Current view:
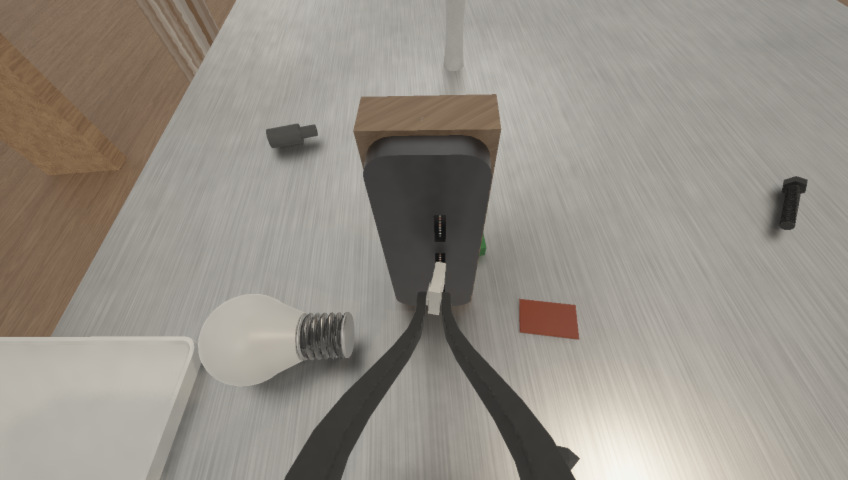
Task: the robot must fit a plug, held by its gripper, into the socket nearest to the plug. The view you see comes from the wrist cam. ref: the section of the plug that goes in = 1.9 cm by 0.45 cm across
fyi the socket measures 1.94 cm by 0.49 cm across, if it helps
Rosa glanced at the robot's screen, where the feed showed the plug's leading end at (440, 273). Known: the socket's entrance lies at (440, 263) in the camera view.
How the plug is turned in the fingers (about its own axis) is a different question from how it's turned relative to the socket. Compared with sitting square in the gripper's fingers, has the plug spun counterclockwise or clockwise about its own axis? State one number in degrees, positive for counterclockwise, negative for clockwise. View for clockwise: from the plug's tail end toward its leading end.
-1
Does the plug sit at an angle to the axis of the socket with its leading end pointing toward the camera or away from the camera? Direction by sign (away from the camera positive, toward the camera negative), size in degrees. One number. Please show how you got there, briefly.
Leading end at (440, 273)
10 mm back along its center line: (436, 291)
If it were straight, that would be at (440, 292)
The difference has a component of 0.9 px toward the camera
At about 0.93 px/mm, that's 0.9 / 0.93 = 1.0 mm
Its tail end leans asin(1.0 / 10) = 6° that way, so its leading end points away from the camera
=> 6
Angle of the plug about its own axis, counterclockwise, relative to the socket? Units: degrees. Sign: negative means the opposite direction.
-2
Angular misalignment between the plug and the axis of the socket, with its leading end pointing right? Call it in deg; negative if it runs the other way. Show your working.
Leading end at (440, 273)
10 mm back along its center line: (436, 291)
If it were straight, that would be at (440, 292)
The difference has a component of 3.8 px left
At about 2.19 px/mm, that's 3.8 / 2.19 = 1.7 mm
Its tail end leans asin(1.7 / 10) = 10° that way, so its leading end points right
=> 10
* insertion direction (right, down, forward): [0.03, -0.83, 0.55]
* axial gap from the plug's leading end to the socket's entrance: 5.7 mm
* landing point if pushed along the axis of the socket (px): (440, 263)
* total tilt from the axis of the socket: 11°
